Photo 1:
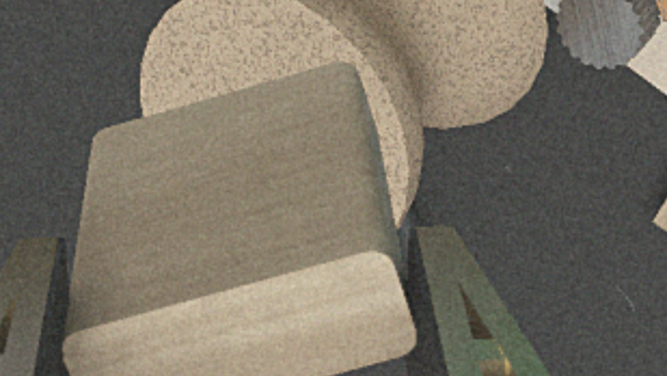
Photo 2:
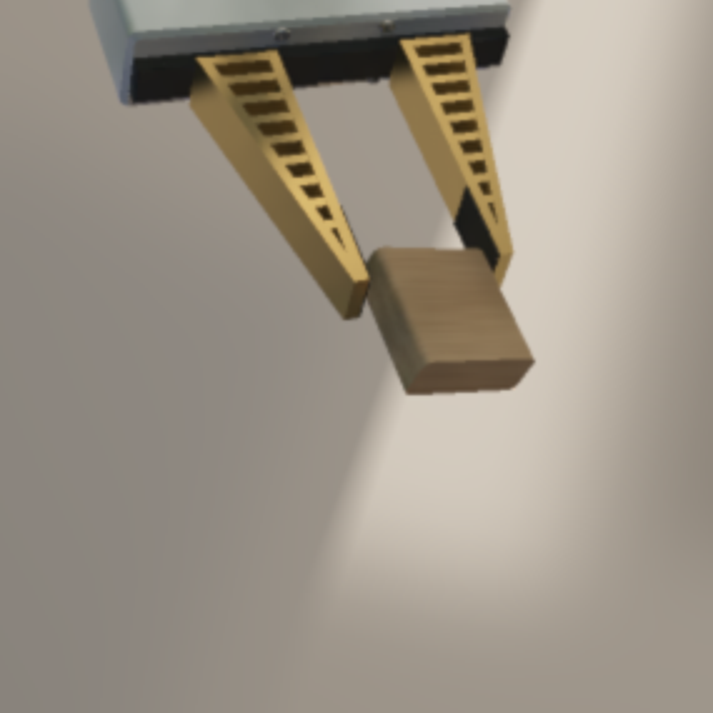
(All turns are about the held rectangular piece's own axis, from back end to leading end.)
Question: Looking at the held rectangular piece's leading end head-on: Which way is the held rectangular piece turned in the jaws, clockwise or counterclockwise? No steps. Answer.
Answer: Clockwise
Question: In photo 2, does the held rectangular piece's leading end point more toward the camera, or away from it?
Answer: Toward
